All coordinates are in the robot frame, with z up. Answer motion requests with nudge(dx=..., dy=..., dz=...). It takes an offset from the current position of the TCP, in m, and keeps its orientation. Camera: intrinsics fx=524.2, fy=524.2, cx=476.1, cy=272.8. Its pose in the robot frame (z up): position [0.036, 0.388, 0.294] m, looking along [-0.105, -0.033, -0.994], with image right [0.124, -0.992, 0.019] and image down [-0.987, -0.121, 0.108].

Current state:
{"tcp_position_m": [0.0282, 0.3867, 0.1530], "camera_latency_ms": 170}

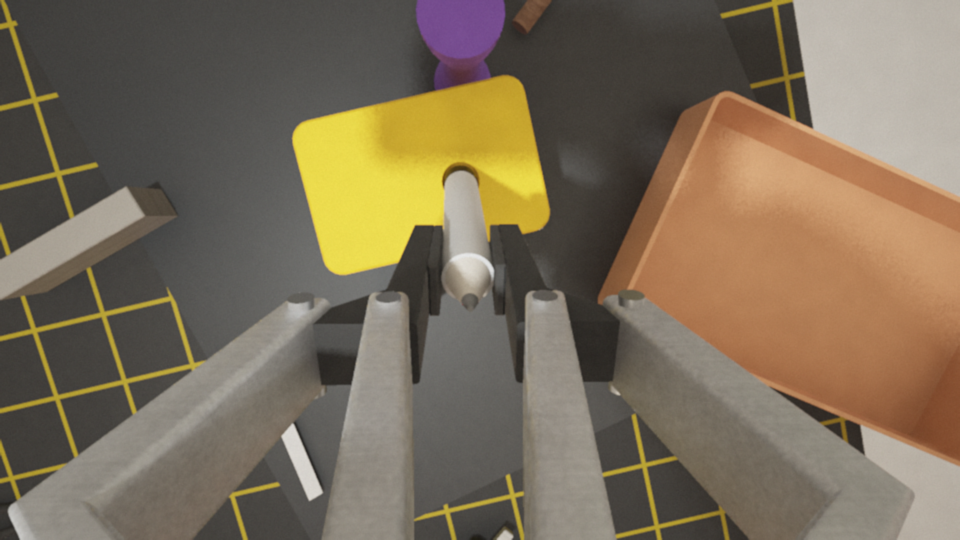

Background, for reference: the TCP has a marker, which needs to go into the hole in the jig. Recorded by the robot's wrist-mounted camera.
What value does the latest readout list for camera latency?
170 ms
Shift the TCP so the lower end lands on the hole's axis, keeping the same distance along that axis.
nudge(dx=0.0000, dy=0.0000, dz=0.0000)
